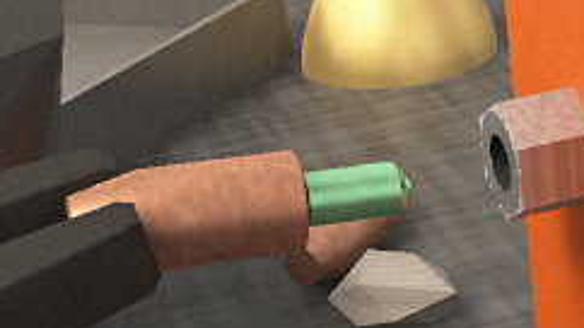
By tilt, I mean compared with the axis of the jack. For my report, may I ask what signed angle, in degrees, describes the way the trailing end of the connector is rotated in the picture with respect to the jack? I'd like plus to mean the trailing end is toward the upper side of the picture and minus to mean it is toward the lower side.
+5°
